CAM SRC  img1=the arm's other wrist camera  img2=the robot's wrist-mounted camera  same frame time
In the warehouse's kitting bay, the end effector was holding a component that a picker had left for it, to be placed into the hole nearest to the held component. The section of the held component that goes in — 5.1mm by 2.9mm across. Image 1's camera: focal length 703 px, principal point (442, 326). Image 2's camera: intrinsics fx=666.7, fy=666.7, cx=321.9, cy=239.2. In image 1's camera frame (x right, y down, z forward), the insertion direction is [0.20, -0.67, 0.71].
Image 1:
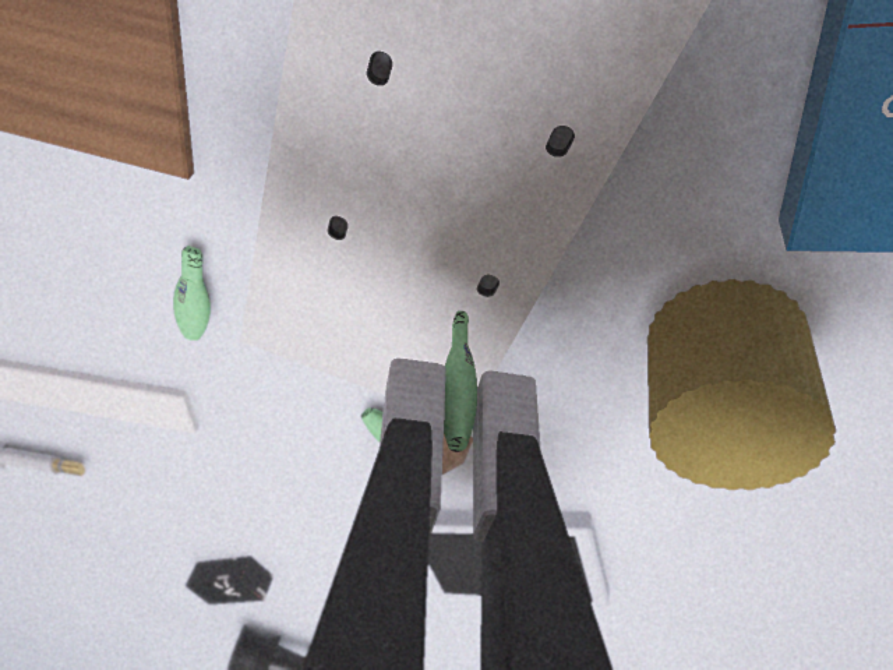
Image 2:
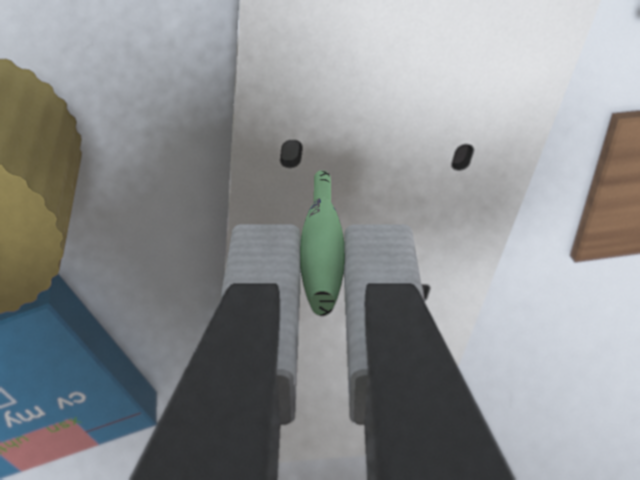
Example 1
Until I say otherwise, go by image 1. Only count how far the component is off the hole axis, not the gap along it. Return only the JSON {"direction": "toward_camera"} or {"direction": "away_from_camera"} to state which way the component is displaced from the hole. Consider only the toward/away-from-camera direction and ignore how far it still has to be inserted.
{"direction": "away_from_camera"}

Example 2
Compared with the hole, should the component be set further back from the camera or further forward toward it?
Further forward

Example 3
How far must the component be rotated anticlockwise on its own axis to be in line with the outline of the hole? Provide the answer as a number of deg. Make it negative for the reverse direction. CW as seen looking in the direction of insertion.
-7.4

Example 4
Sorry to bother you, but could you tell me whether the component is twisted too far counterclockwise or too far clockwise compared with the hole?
Counterclockwise

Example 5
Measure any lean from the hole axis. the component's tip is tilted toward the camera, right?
yes

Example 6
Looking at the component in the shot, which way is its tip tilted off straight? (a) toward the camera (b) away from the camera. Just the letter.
a

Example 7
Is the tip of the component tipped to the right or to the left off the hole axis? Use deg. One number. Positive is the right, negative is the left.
-9.9

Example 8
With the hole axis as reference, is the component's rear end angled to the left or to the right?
right

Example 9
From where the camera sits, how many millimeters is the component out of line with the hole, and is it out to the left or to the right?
4.1 mm, to the left

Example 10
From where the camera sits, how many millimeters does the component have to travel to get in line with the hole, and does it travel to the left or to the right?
4.1 mm, to the right

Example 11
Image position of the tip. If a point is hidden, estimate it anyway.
(460, 317)

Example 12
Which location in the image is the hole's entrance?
(488, 285)

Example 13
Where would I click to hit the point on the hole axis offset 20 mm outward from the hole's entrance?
(472, 349)

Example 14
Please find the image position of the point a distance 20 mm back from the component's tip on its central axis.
(458, 393)

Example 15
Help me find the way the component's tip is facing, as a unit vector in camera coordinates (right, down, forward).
[0.03, -0.73, 0.69]

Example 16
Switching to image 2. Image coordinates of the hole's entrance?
(291, 154)

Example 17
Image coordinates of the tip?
(322, 180)

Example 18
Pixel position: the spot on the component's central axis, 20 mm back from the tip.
(322, 252)

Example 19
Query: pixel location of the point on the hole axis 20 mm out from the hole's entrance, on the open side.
(307, 218)

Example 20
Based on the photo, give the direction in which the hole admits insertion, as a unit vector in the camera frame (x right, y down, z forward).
[-0.17, -0.63, 0.76]

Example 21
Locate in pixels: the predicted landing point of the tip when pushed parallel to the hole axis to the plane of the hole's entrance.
(312, 147)

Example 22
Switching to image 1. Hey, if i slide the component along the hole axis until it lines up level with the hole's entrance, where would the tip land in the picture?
(469, 284)
